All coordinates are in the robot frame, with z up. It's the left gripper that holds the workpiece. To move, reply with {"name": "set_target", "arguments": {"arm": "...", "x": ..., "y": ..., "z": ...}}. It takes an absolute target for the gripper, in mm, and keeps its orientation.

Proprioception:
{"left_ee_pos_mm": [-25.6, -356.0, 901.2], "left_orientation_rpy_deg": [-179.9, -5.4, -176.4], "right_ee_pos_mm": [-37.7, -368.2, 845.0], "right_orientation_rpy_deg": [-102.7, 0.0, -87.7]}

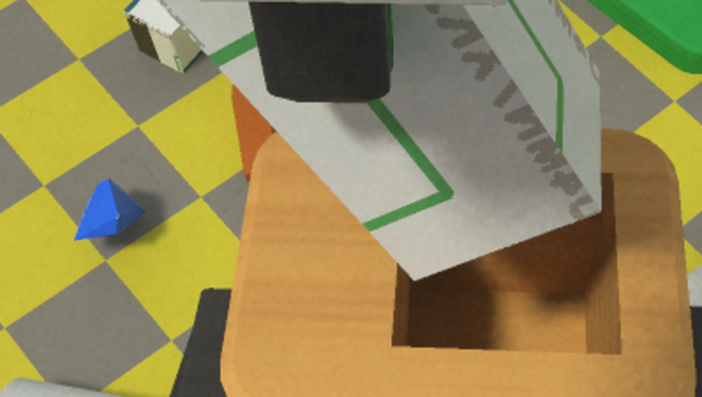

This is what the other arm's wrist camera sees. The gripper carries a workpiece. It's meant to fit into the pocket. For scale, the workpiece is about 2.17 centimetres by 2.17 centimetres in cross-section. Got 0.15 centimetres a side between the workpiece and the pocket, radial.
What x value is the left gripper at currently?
-25.6 mm

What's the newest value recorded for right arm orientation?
[-102.7, 0.0, -87.7]
